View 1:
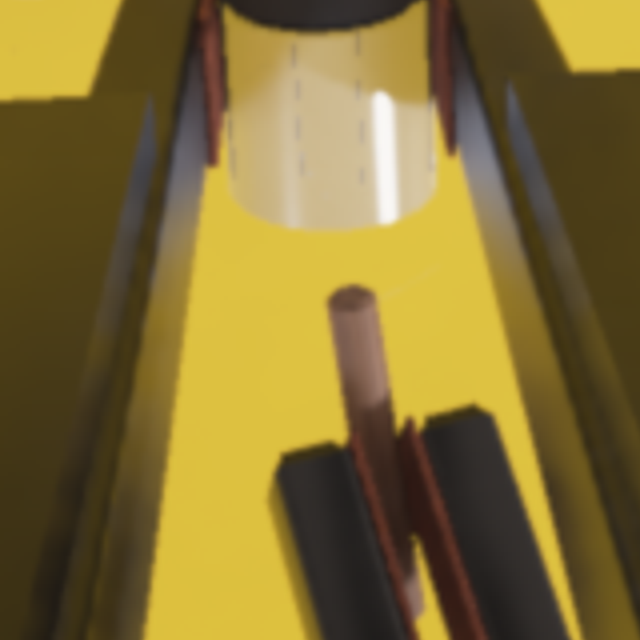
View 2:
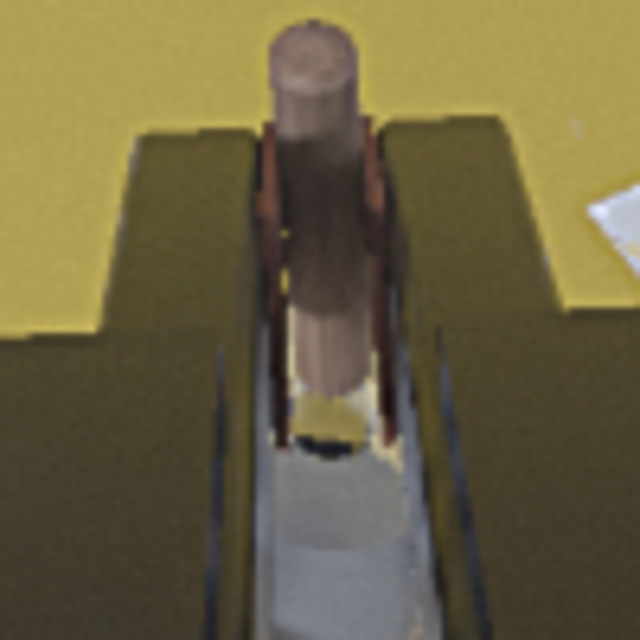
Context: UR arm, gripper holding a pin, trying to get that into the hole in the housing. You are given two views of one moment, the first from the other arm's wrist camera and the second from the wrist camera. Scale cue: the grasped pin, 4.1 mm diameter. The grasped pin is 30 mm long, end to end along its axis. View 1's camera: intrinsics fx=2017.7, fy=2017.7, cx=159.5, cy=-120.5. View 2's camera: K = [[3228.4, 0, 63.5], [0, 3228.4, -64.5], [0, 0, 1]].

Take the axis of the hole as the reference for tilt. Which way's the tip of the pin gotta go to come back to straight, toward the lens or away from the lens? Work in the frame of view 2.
Toward
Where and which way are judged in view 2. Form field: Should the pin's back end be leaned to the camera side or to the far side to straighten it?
The back end should be leaned 3° to the far side.
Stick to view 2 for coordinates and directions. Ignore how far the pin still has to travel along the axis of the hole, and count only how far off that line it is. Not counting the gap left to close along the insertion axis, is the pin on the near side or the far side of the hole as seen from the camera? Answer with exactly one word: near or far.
near
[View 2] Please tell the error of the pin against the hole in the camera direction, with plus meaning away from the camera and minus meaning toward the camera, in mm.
-2.1 mm
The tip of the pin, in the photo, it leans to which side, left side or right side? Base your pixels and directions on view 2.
right
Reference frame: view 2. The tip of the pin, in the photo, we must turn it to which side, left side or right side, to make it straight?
left
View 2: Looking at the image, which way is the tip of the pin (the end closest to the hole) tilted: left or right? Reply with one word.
right
